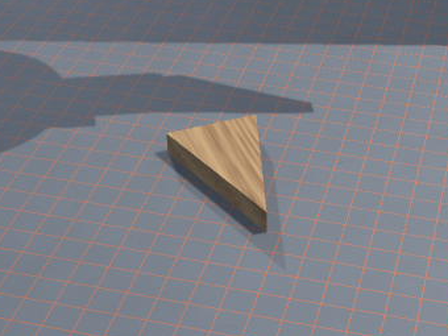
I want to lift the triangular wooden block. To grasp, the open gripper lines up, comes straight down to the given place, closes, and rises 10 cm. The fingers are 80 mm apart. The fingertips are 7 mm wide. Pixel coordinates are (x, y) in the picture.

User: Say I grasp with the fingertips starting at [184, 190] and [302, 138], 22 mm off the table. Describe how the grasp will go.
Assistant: A finger catches its edge, and pushes it aside.
